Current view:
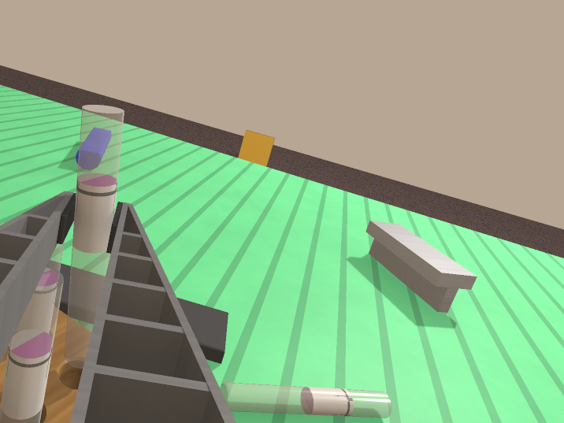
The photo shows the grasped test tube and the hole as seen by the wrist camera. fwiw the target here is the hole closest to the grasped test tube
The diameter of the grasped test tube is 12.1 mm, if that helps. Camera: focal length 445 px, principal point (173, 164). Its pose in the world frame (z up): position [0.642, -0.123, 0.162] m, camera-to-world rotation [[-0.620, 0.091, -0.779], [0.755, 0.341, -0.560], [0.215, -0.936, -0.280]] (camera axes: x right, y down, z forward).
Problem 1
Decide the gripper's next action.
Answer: Tilt the grasped test tube's tail end 5° right, pivoting on its tip. Then guide it straight in.
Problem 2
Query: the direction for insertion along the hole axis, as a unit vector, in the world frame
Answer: [0.00, 0.00, -1.00]
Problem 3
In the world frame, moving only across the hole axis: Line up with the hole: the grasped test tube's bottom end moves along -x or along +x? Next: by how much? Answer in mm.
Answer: 0.2 mm +x
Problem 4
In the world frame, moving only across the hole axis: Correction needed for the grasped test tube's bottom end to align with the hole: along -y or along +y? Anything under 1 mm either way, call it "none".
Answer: none
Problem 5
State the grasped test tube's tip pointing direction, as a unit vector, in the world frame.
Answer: [-0.06, 0.07, -1.00]
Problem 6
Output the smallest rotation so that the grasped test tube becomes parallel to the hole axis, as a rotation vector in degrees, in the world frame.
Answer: [-4, -3, 0]
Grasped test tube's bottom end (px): (82, 357)
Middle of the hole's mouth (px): (78, 372)
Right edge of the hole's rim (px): (97, 375)
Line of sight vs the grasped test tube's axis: 49°
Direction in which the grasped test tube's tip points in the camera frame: [-0.13, 0.95, 0.28]
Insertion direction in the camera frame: [-0.21, 0.94, 0.28]
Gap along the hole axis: 6.9 mm
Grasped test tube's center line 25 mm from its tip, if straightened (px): (94, 295)
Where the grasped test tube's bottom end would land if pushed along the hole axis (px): (79, 372)
